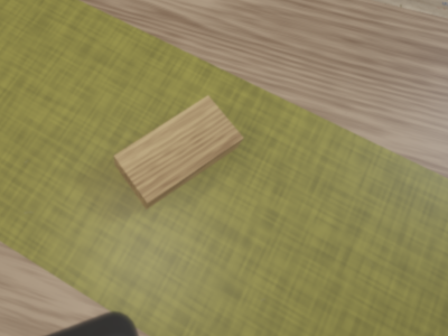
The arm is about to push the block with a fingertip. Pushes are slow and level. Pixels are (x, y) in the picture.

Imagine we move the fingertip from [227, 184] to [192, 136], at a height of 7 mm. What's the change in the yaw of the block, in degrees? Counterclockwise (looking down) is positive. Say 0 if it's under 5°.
32
